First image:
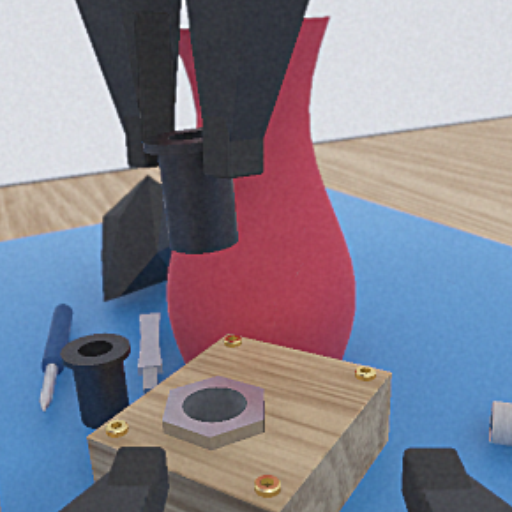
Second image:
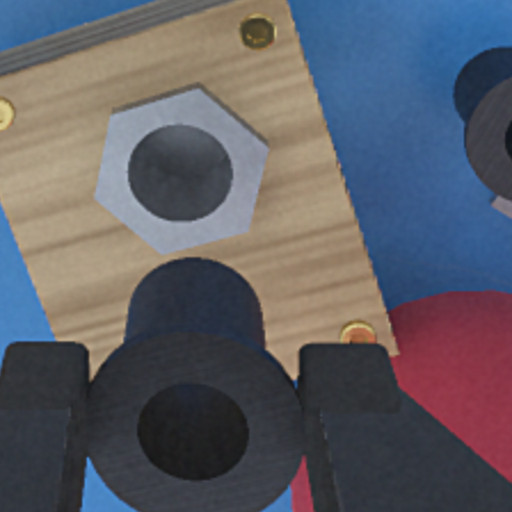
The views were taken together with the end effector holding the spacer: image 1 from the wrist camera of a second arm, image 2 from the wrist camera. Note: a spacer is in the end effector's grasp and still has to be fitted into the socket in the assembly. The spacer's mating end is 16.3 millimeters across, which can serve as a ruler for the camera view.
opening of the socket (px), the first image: [214, 403]
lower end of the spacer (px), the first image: [204, 242]
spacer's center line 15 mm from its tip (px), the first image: [197, 179]
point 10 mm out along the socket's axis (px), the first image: [211, 369]
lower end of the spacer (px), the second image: [194, 319]
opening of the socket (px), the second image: [179, 174]
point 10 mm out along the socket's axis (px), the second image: [177, 197]
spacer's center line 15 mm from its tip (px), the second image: [193, 381]
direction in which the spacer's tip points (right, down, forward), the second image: [0.14, -0.26, 0.96]
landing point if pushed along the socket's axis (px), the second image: [201, 192]
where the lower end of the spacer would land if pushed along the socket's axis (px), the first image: [215, 394]

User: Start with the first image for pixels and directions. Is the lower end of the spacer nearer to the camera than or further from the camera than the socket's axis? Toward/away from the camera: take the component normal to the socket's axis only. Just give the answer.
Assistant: further

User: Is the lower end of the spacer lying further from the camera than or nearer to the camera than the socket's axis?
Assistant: further

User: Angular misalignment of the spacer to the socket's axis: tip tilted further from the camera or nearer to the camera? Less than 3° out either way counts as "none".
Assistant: none

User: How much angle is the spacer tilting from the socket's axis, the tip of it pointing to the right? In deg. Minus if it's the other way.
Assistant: 2

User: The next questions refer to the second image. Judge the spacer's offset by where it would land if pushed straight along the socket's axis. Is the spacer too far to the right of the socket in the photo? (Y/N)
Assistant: Y
